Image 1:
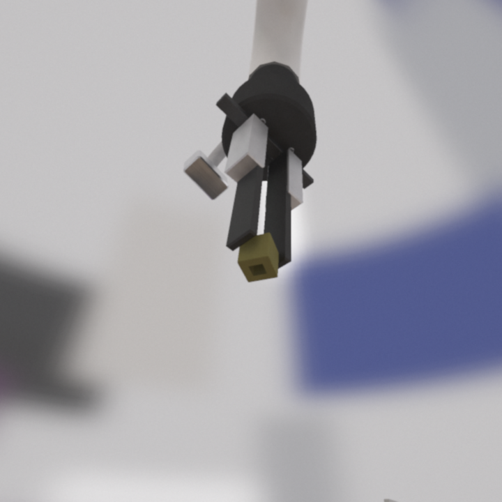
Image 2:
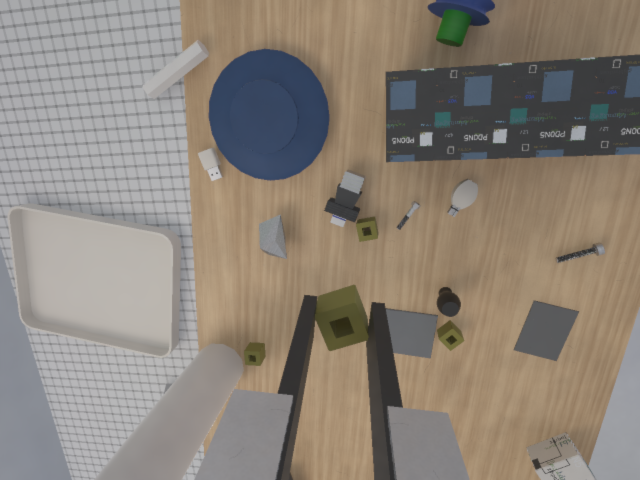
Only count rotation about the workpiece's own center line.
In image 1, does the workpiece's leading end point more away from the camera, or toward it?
Toward

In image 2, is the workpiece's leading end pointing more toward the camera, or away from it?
Away

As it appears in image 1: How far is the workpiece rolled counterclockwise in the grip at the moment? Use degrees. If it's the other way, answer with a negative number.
-25.5
